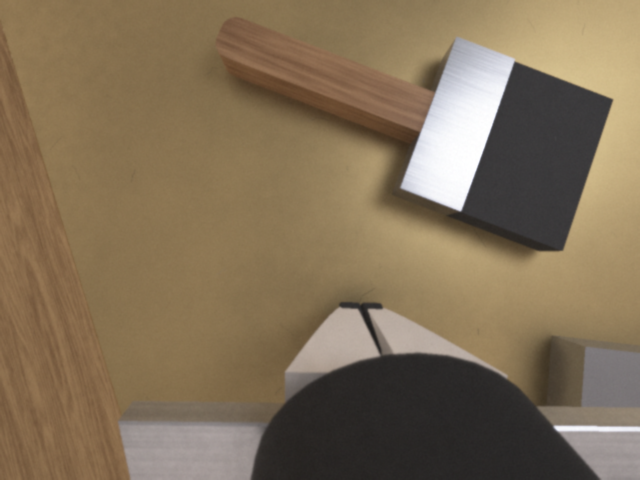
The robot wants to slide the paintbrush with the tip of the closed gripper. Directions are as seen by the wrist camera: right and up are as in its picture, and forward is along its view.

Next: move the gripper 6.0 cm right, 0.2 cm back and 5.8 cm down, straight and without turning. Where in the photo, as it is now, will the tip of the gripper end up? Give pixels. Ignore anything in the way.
(509, 465)

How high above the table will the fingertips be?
0.8 cm

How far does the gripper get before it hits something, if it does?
All the way
